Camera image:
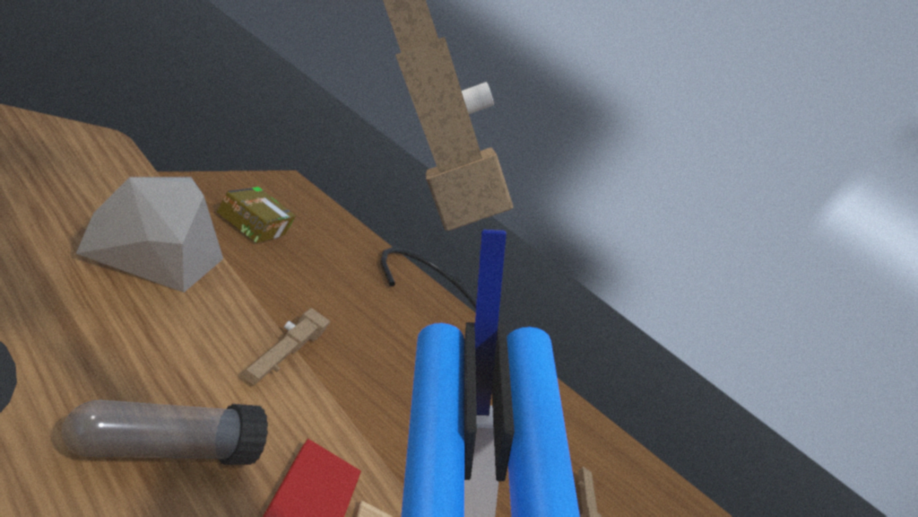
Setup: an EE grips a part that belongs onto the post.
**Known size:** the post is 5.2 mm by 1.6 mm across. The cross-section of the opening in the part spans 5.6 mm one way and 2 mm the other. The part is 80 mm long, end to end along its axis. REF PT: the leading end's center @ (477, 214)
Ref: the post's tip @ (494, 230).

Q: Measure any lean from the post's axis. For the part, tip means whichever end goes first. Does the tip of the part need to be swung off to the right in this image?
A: No.

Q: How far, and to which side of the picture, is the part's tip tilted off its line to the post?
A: 22° to the right

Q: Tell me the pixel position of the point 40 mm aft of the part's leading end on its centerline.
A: (412, 22)

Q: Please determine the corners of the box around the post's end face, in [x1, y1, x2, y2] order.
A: [481, 228, 506, 232]

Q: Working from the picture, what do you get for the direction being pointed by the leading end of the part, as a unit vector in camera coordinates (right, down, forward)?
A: [0.32, 0.89, 0.32]

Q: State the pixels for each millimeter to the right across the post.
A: 4.6

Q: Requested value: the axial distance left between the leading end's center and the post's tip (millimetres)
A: 3.5 mm

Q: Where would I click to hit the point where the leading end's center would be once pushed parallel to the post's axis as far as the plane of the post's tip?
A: (476, 229)

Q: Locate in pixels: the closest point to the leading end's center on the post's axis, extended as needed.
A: (495, 215)
